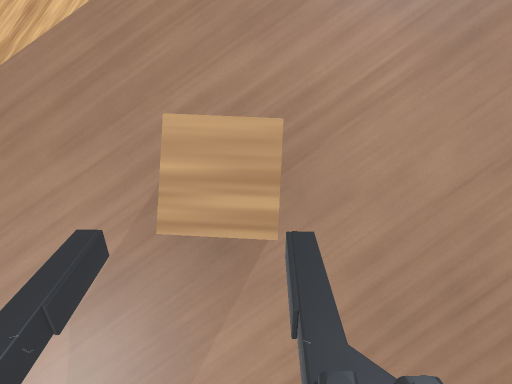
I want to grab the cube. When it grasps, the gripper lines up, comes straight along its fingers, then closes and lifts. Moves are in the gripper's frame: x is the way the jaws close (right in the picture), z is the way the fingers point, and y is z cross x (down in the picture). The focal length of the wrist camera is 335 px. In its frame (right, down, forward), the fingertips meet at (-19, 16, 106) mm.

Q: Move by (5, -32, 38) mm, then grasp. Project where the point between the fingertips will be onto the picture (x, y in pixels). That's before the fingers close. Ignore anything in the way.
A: (220, 111)

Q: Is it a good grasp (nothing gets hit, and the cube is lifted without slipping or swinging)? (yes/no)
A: yes
